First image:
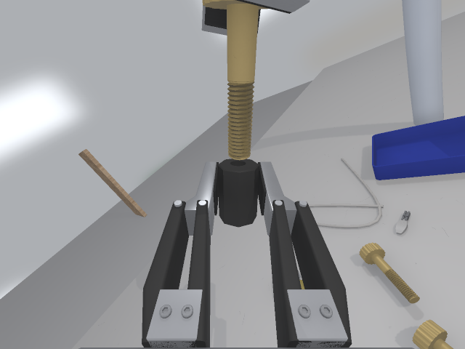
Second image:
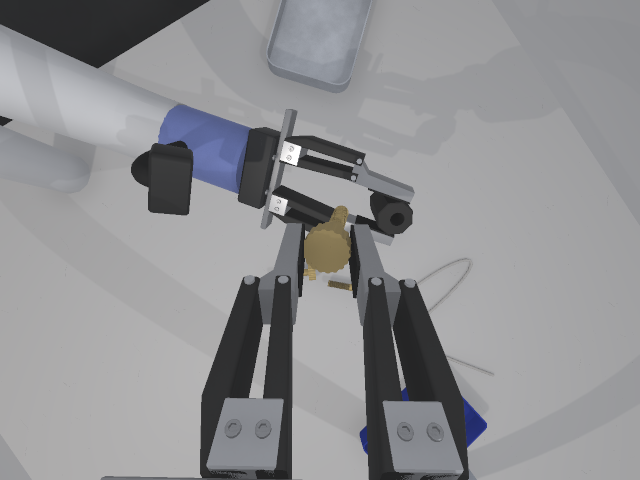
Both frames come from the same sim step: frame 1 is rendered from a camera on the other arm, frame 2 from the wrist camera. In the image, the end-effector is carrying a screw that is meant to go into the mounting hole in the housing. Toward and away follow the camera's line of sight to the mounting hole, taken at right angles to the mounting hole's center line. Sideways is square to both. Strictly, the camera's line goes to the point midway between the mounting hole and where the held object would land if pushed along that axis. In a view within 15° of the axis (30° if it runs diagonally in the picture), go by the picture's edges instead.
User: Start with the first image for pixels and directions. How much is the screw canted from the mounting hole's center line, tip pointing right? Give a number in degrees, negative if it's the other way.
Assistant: 0

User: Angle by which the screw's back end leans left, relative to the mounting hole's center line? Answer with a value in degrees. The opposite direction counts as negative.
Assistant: 0

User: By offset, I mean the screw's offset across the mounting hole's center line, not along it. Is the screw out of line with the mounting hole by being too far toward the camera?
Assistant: Yes

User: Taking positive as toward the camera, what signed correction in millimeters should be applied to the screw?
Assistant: -55.3 mm

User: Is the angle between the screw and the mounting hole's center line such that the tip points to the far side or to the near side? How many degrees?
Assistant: far side, 11 deg

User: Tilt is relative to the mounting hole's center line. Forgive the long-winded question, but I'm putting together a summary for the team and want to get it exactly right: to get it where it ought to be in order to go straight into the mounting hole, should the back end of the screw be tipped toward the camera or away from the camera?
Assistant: Away
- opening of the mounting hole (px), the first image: (238, 163)
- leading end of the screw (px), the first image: (239, 155)
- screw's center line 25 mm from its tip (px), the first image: (240, 106)
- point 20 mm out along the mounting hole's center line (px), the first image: (238, 139)
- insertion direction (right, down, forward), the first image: [0.00, 0.92, 0.38]
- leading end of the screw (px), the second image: (341, 212)
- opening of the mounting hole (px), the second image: (397, 219)
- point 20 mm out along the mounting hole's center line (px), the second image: (402, 228)
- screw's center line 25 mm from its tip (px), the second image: (337, 223)
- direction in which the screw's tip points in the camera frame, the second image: [0.19, -0.41, 0.89]
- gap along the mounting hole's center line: 24.0 mm
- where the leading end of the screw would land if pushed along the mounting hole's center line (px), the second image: (339, 202)
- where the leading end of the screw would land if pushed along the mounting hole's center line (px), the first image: (238, 195)

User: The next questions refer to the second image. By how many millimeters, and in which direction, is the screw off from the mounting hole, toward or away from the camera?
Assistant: 36.6 mm toward the camera
